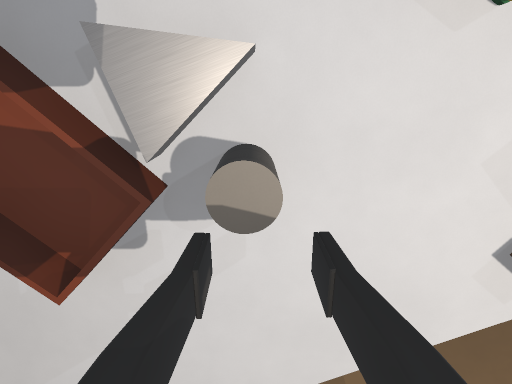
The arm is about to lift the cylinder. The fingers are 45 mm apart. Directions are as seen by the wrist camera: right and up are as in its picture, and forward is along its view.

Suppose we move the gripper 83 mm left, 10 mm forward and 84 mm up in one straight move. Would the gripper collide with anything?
Yes.

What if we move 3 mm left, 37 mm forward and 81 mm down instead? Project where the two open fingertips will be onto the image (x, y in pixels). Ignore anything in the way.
(216, 380) and (294, 380)

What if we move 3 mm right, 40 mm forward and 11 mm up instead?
(227, 219) and (304, 218)

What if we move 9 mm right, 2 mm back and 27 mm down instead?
(230, 315) and (332, 314)

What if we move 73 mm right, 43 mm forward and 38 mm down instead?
(345, 301) and (421, 300)

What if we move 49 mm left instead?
(100, 253) and (201, 252)

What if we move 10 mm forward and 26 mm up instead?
(214, 193) and (308, 193)
